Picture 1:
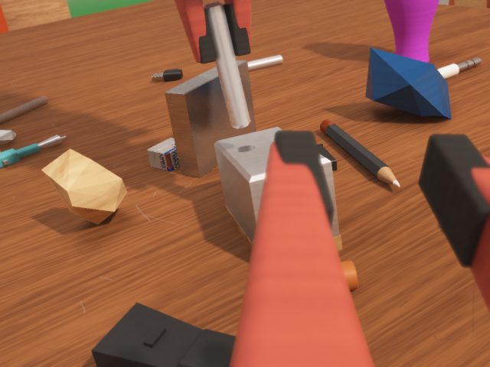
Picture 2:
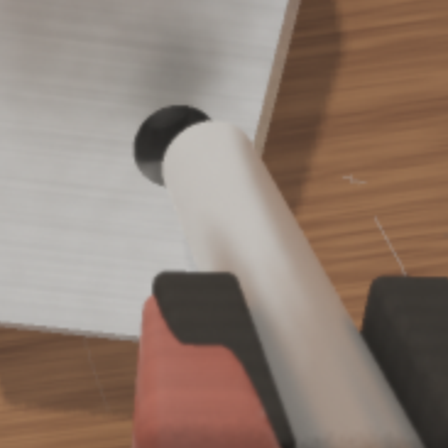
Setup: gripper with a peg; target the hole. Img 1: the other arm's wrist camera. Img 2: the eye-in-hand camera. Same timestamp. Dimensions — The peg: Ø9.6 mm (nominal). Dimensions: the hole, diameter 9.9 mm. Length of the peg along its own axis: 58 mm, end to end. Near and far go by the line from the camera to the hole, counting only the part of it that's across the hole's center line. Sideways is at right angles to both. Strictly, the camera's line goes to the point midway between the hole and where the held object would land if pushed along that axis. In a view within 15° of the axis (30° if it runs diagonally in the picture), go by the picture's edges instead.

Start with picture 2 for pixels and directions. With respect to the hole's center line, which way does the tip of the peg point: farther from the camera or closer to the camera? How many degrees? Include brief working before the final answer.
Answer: Tip at (205, 158)
30 mm back along its center line: (277, 309)
If it were straight, that would be at (257, 296)
The difference has a component of 18.8 px farther from the camera
At about 10.49 px/mm, that's 18.8 / 10.49 = 1.8 mm
Its back end leans asin(1.8 / 30) = 3° that way, so its tip points closer to the camera
Final answer: Closer, 3°
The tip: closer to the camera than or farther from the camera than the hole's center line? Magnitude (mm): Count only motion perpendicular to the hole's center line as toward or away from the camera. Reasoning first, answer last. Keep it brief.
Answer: Picture 2: tip at (205, 158), hole at (176, 147)
Picture 1: tip at (241, 126), hole at (245, 148)
Let g be the gap along the axis, d the offset away from picture 2's camera, and s the offset to the right in picture 2
s ≈ 2.5 mm
In picture 2 it looks 2.1 mm out along the axis: 0.38 g + 0.92 d - 0.02 s = 2.1
In picture 1 it looks 10.8 mm out along the axis: 0.96 g + 0.22 d - 0.2 s = 10.8
Solving: g = 12.4 mm, d = -2.8 mm
Final answer: Closer, 2.8 mm
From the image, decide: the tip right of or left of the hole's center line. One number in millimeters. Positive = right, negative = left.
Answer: 2.5
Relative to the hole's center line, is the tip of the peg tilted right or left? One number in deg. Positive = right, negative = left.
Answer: -2
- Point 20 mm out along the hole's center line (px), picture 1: (238, 109)
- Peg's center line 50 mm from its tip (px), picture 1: (215, 20)
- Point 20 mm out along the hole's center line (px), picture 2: (200, 221)
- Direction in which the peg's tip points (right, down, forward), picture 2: [-0.08, -0.57, 0.82]
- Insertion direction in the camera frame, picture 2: [-0.02, -0.54, 0.84]
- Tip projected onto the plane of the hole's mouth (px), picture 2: (190, 117)
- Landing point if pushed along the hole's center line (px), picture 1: (245, 151)
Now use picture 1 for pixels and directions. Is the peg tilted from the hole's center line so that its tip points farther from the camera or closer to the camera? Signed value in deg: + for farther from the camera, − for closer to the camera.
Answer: -1
